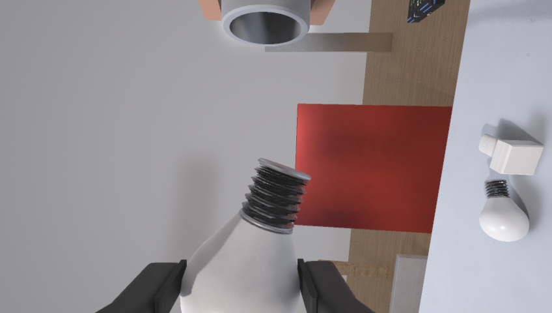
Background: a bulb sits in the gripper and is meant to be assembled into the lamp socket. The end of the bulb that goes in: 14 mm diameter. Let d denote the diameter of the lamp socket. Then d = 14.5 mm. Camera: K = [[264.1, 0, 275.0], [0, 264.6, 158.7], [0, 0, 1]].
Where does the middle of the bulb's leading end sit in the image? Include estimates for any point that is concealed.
(285, 166)
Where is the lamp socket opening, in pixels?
(265, 30)
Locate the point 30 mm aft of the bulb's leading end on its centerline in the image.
(243, 283)
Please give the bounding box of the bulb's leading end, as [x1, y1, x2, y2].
[259, 157, 311, 176]
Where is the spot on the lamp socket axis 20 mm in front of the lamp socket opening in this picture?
(264, 129)
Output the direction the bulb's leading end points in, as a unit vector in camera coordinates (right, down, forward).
[0.34, -0.94, -0.03]
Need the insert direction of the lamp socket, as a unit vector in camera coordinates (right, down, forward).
[0.02, -1.00, -0.04]
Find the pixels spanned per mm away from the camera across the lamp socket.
2.2
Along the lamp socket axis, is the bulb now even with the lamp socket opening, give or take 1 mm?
No
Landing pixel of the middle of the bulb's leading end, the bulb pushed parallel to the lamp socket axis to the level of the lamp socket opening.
(287, 47)
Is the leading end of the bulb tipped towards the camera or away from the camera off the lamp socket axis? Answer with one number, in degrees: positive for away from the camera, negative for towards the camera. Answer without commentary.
0
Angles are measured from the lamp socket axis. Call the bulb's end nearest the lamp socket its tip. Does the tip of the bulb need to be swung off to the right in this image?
No.
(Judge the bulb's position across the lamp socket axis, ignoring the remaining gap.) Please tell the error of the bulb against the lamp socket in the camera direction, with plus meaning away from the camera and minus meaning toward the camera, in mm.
+9 mm
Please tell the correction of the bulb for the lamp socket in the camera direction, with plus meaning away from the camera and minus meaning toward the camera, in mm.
-9 mm
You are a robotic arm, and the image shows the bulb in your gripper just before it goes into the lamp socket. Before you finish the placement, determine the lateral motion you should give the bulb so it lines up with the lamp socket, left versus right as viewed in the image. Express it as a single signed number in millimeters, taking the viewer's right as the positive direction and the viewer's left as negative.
-5 mm
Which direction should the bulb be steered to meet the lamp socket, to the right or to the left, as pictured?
It should be steered to the left.
